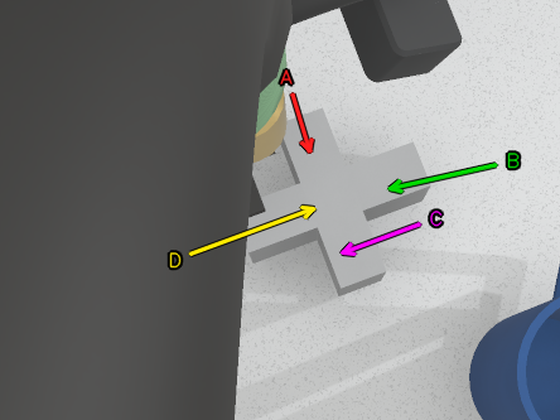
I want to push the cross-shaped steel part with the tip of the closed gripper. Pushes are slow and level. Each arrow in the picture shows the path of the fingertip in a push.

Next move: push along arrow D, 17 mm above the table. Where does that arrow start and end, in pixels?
From [191, 253] to [313, 208]

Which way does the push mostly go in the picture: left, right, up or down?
right

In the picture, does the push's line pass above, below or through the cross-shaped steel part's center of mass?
Through it

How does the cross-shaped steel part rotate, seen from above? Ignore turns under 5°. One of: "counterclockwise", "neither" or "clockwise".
neither
